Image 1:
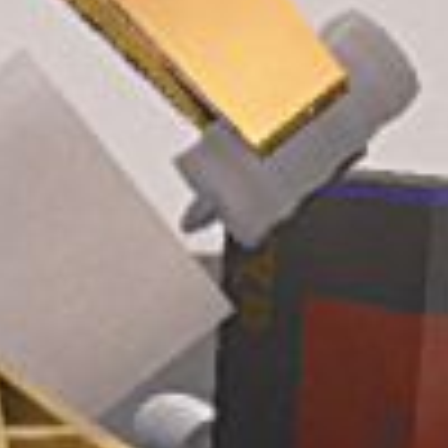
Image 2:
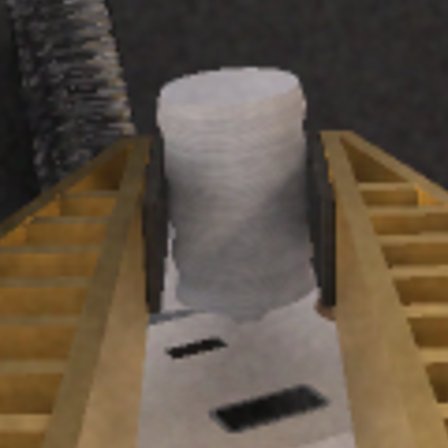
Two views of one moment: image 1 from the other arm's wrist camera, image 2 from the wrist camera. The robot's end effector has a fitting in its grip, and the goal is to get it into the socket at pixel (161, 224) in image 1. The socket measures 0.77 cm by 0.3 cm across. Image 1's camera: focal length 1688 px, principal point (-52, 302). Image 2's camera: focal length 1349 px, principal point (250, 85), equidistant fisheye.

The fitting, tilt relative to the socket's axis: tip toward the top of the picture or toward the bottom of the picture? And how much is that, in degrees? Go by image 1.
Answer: 3 degrees down

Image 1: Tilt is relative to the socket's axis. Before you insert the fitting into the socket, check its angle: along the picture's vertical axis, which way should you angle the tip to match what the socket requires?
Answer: Up

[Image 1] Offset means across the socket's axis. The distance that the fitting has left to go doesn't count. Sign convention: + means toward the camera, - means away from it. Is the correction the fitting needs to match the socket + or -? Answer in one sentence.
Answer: The correction is -.

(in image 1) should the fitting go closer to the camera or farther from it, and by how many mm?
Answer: farther from the camera, 8.2 mm

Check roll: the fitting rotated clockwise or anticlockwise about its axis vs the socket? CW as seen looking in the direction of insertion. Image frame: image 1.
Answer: Clockwise

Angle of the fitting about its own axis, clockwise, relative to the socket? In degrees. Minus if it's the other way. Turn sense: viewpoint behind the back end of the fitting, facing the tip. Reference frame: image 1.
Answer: 22

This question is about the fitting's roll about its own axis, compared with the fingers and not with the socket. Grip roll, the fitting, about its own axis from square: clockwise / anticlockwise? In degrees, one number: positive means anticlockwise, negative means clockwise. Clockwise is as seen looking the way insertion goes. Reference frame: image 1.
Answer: 6

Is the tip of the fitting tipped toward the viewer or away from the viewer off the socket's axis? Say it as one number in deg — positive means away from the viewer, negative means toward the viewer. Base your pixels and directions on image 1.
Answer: -4

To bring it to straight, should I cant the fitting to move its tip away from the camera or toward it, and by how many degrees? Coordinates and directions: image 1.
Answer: Tip away from the camera, 4°

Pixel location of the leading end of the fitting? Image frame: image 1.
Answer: (181, 230)

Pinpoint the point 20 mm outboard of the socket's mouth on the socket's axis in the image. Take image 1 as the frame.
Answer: (283, 127)

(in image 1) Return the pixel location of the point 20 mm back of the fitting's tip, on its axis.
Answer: (301, 123)

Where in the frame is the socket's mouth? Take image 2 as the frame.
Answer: (195, 348)

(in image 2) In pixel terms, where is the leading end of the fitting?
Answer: (248, 321)

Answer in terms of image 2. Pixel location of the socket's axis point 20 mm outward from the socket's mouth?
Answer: (190, 203)

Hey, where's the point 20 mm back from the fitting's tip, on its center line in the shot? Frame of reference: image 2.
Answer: (237, 183)

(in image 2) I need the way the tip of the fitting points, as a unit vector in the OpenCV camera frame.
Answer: [0.07, 0.94, 0.33]

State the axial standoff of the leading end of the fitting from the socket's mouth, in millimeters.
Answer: 1.4

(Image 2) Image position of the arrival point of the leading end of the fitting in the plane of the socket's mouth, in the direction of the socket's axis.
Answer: (248, 330)

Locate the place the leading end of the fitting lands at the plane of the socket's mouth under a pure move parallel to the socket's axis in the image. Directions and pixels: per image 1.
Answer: (173, 237)

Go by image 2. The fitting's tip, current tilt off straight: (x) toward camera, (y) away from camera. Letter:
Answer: y

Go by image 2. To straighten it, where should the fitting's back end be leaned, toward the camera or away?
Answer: It should be leaned away from the camera.

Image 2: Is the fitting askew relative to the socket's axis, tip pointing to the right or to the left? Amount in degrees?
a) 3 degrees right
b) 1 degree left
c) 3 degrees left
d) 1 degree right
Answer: a
